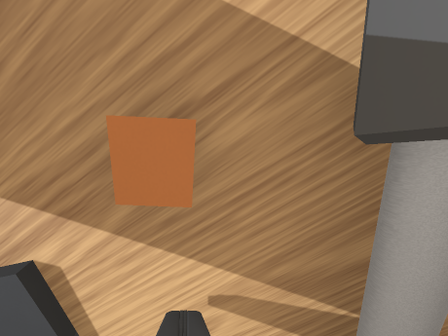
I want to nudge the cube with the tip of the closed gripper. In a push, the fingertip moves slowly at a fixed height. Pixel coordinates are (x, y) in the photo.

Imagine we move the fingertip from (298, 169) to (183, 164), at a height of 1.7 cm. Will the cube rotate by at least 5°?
No.
